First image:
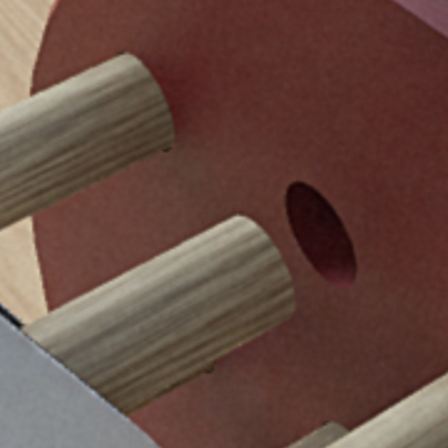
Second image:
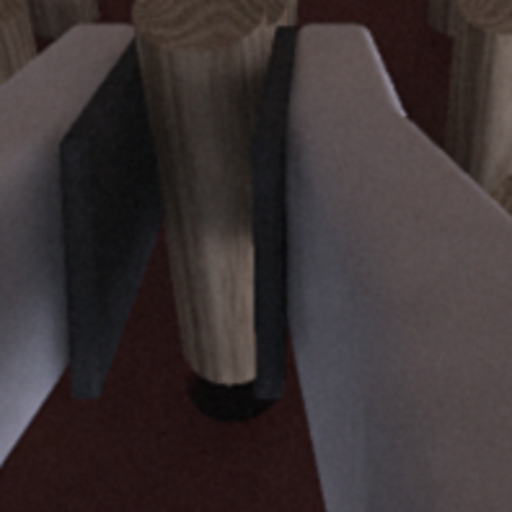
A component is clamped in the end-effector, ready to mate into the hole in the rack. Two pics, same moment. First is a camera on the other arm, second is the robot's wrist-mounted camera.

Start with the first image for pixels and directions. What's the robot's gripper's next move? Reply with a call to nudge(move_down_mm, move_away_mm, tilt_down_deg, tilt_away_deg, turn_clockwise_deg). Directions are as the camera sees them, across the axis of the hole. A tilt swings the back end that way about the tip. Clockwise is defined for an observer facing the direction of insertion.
nudge(-0.1, -0.2, 0, 0, 0)
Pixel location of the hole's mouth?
[320, 234]
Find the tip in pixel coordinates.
[261, 267]
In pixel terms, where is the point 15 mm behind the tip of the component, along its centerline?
[128, 339]
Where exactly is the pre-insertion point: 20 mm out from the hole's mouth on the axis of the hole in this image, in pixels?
[147, 328]
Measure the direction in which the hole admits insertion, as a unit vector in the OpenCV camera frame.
[0.75, -0.41, 0.52]
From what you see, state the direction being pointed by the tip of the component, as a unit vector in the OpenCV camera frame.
[0.75, -0.41, 0.53]
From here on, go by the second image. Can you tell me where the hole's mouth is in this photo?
[235, 374]
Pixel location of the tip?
[232, 338]
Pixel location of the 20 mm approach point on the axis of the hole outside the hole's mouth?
[225, 268]
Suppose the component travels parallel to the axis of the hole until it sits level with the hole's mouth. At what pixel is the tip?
[236, 373]
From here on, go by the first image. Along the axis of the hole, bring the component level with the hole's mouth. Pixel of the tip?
[320, 235]
